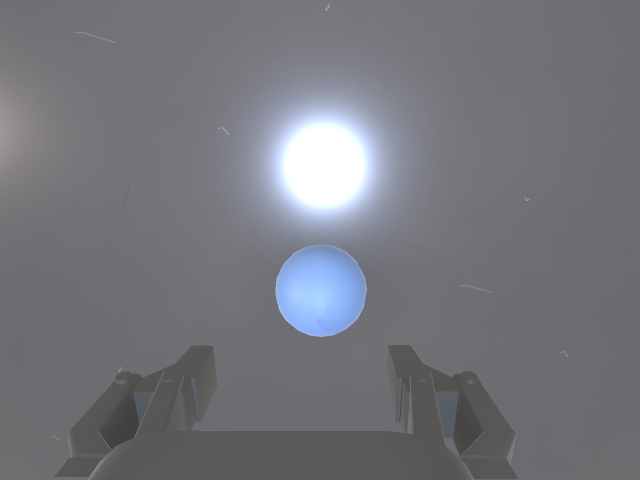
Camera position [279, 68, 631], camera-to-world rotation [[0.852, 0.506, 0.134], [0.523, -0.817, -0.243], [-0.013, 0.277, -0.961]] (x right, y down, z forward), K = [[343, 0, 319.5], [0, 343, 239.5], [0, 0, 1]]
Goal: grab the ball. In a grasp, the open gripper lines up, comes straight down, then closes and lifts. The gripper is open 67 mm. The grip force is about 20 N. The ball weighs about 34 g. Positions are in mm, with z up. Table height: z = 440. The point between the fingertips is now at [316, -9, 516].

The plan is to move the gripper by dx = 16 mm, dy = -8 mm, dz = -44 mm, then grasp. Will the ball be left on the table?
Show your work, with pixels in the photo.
Open fingertips: [260, 338] and [387, 338]
Their height above the table: 32 mm
Way in: clear.
The fingers overlap it by 10 mm from their tips.
They meet a corner or a slope.
That's too steep for friction to hold.
Answer: Yes.

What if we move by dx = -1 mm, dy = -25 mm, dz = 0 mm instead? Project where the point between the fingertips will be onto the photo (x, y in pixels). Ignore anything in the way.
[267, 409]

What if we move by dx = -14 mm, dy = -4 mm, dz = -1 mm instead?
[263, 354]
